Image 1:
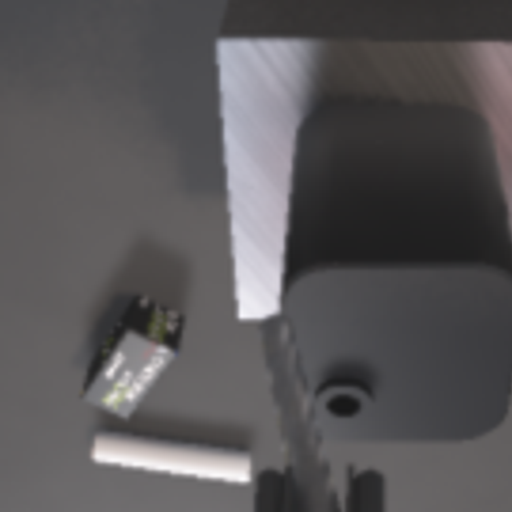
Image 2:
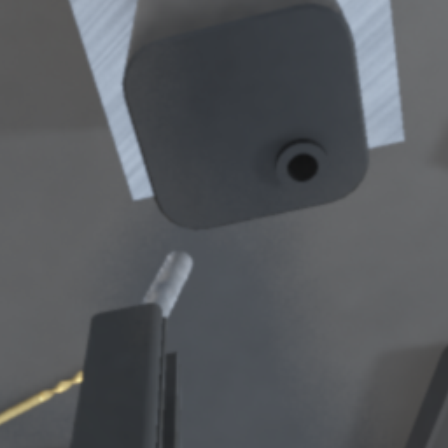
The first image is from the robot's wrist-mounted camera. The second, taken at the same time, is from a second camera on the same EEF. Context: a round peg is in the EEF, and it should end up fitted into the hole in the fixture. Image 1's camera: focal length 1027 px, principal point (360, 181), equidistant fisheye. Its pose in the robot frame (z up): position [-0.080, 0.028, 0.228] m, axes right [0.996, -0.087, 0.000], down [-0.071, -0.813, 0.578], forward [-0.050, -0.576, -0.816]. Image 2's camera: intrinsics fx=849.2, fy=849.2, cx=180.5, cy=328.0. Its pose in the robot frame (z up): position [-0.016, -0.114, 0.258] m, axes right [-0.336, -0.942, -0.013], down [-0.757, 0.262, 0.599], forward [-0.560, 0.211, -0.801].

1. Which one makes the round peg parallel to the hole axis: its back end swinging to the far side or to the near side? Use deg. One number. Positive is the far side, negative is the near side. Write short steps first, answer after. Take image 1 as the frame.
If it were straight, the round peg would be seen about 44° from end-on
It's seen about 35° from end-on
Its back end leans 44 - 35 = 9° to the near side, so its tip points to the far side
=> +9
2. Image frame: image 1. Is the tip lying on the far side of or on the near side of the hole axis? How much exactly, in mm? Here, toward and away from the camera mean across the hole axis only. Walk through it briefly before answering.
Image 1: tip at (275, 325), hole at (343, 406)
Image 2: tip at (179, 261), hole at (302, 167)
Let g be the gap along the axis, d the offset away from image 1's camera, and s the offset to the right in image 1
s ≈ -12.1 mm
In image 1 it looks -12.4 mm out along the axis: 0.74 g + 0.67 d + 0.03 s = -12.4
In image 2 it looks -28.3 mm across the axis (right is positive): 1.0 d + 0.1 s = -28.3
Solving: g = 8.3 mm, d = -27.1 mm
=> 27.1 mm to the near side
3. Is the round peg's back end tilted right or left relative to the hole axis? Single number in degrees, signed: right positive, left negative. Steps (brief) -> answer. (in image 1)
Tip at (275, 325)
30 mm back along its center line: (304, 451)
If it were straight, that would be at (261, 475)
The difference has a component of 42.1 px right
At about 7.48 px/mm, that's 42.1 / 7.48 = 5.6 mm
Its back end leans asin(5.6 / 30) = 11° that way, so its tip points left
=> +11
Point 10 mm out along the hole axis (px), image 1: (343, 448)
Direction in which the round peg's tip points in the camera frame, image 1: [-0.20, -0.44, 0.87]
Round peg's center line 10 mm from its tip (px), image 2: (169, 281)
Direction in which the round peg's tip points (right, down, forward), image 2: [0.20, -0.45, 0.87]
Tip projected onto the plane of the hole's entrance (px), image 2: (180, 240)
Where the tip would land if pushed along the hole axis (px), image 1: (278, 289)
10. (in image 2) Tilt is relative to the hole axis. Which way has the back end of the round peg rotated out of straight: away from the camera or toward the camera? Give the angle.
Toward the camera, 10°
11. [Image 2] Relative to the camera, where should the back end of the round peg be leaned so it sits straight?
Away from the camera
